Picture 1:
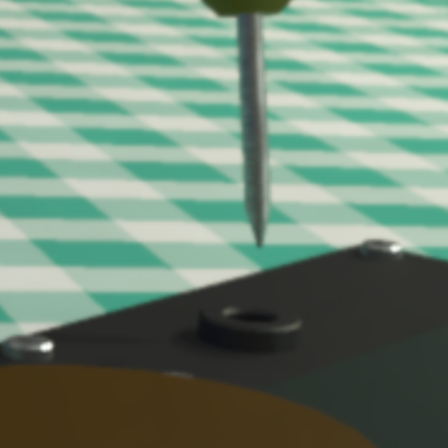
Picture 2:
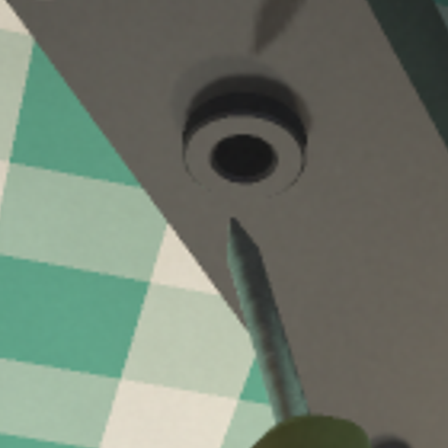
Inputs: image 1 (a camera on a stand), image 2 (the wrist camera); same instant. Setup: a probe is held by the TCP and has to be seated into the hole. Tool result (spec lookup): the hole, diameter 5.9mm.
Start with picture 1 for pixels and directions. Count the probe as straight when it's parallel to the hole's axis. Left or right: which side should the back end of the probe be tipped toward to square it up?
Right
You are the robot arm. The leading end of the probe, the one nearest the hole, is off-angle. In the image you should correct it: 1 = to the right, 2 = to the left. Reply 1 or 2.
2
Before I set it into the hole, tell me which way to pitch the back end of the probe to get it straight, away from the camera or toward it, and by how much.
Toward the camera by 12°
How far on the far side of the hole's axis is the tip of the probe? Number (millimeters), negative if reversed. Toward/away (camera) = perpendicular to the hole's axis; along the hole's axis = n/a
-0.7
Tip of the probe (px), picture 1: (260, 248)
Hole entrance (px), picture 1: (250, 315)
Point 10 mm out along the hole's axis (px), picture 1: (258, 233)
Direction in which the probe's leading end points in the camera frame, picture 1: [0.05, 1.00, 0.03]
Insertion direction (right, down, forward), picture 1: [-0.08, 0.96, 0.25]
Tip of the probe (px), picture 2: (232, 218)
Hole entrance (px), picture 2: (243, 159)
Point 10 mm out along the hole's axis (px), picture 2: (239, 232)
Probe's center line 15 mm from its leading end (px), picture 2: (267, 334)
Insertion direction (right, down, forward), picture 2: [0.01, -0.72, 0.69]
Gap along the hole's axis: 8.3 mm
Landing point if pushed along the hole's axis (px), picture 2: (236, 158)
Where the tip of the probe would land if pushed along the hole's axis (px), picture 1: (253, 316)
